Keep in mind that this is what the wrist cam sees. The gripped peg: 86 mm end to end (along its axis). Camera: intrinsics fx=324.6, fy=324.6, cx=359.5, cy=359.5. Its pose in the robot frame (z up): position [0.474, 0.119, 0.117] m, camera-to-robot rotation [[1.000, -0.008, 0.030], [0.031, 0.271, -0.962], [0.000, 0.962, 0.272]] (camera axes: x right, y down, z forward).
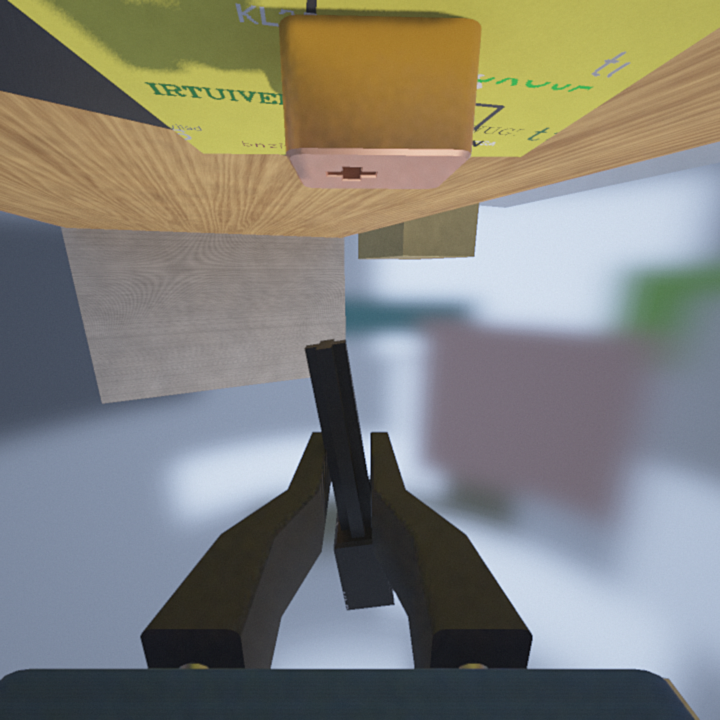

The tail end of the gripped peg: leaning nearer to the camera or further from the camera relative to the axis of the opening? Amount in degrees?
1° nearer

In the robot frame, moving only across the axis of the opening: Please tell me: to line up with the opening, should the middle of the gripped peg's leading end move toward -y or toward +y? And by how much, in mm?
1.3 mm +y

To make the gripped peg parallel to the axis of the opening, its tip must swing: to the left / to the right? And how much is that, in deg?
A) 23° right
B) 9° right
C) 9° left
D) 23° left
B

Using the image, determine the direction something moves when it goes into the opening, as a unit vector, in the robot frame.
[0.00, 0.00, -1.00]

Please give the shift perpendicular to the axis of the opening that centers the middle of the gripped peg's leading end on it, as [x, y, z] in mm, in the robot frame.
[7.4, 1.3, 0.0]

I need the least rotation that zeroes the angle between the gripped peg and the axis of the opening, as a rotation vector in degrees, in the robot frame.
[1, -9, 0]

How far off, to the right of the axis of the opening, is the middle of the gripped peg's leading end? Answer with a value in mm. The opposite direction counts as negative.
-7.3

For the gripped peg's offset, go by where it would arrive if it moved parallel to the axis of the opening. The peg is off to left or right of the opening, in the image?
Left

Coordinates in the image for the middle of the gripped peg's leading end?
(325, 343)

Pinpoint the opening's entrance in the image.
(351, 174)

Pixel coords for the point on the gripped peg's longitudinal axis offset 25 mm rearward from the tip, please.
(340, 426)

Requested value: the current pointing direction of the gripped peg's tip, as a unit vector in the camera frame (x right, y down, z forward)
[-0.15, -0.95, -0.26]

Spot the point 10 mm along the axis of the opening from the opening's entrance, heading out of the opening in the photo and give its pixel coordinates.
(351, 220)

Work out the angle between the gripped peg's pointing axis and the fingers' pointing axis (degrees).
90

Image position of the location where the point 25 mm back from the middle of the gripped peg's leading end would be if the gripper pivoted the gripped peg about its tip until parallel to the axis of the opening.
(327, 427)

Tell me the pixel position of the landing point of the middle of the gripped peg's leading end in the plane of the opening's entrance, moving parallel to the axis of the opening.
(320, 175)

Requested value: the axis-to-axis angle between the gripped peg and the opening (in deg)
9
